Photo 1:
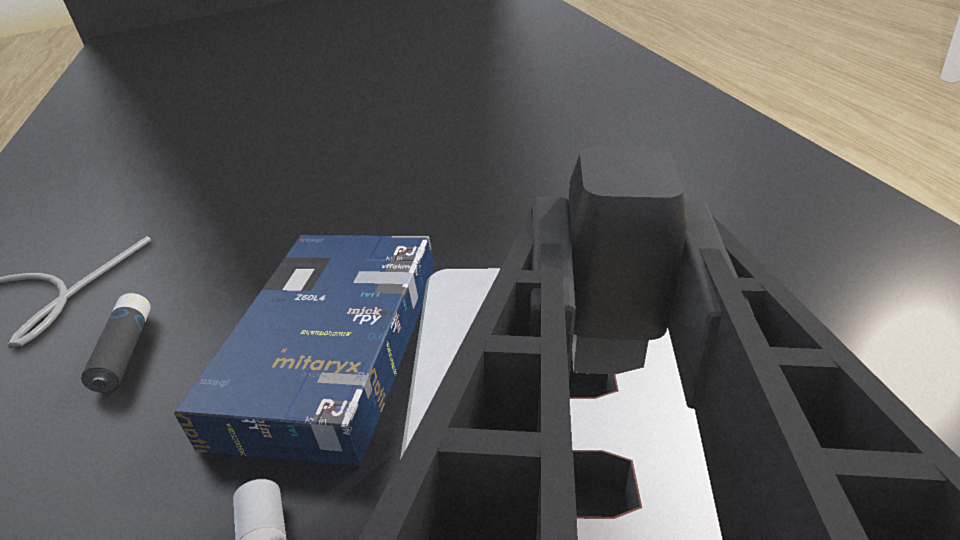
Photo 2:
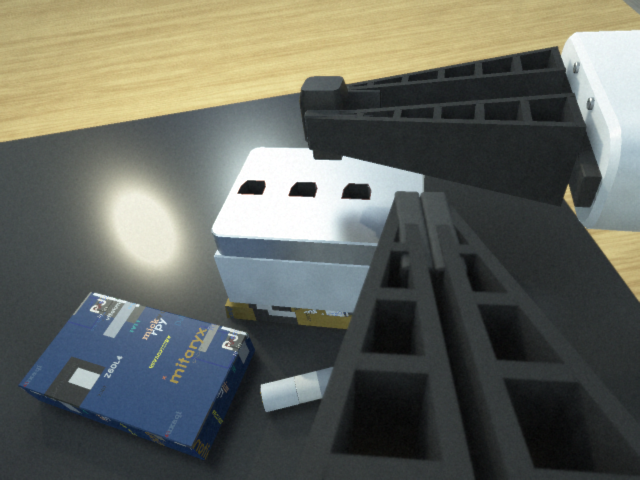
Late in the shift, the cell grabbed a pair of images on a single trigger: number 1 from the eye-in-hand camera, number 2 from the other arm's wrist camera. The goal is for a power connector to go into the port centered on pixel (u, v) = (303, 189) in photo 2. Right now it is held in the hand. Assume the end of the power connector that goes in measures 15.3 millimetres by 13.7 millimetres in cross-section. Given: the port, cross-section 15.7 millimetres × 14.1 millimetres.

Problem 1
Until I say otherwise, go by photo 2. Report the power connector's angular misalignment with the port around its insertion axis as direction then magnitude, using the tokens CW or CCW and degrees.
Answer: CW 3

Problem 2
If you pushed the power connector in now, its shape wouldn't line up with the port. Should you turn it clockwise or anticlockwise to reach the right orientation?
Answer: Turn it anticlockwise.

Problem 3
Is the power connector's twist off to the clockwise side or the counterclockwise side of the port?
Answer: clockwise

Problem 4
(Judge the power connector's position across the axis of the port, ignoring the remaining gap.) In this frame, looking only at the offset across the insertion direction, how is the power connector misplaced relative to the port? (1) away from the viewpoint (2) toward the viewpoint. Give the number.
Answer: 2

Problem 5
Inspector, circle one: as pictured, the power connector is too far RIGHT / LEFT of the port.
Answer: Right

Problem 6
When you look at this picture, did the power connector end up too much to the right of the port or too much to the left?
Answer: right

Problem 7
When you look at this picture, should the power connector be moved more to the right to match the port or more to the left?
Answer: left
